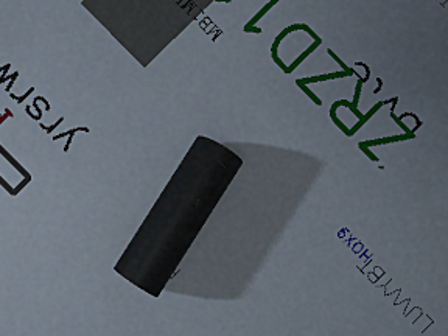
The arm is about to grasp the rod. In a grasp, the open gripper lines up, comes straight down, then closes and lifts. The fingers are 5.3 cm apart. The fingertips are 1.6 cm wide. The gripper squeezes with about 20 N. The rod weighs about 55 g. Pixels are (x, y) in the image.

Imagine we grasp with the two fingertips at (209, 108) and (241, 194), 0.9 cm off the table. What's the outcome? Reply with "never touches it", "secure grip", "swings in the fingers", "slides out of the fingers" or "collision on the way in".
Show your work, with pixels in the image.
Way in: clear.
The fingers overlap it by 2.1 cm from their tips.
They meet a corner or a slope.
That's too steep for friction to hold.
Answer: slides out of the fingers
